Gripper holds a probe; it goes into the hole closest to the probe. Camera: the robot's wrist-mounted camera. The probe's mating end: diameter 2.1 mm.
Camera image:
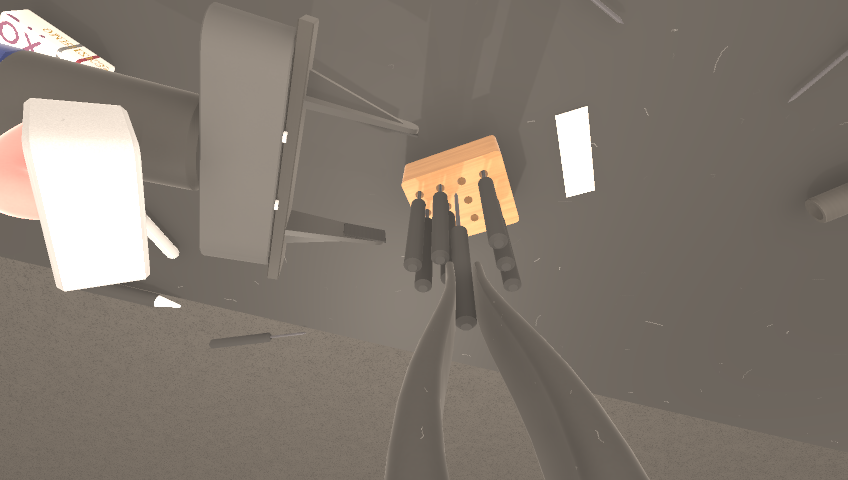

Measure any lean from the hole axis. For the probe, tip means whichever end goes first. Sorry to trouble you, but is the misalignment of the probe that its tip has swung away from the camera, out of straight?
No

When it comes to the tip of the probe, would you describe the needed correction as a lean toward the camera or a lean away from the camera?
Away

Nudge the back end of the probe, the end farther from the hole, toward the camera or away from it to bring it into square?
Toward the camera

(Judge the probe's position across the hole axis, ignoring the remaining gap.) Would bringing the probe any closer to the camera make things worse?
No

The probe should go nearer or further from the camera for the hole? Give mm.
Nearer, 2 mm.

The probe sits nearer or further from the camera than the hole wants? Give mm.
Further, 2 mm.

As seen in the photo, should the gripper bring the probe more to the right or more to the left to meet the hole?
It should bring it more to the right.
